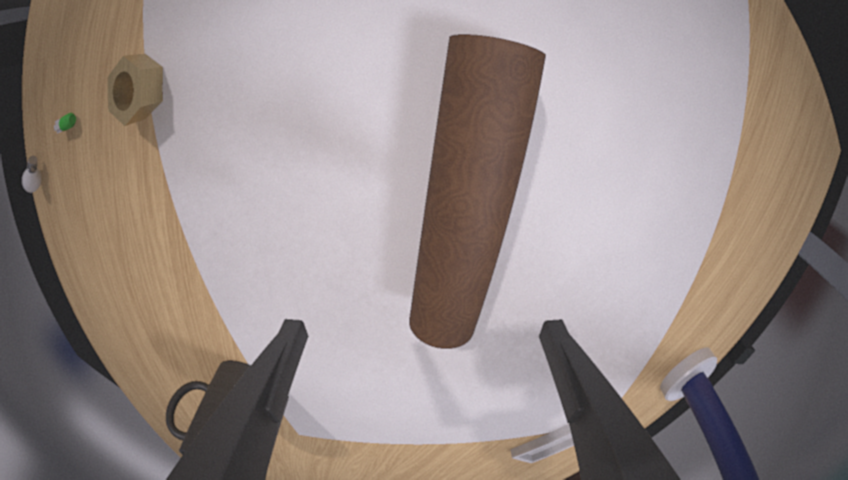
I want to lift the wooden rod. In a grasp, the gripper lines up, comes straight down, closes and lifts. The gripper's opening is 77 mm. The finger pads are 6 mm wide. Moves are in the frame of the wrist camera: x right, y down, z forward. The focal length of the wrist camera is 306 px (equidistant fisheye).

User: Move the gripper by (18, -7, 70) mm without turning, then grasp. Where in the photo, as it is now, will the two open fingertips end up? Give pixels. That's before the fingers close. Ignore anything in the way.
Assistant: (384, 280) and (524, 279)

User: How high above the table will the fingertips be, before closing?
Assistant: 23 mm

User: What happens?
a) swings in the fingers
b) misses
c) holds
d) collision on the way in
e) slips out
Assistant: c
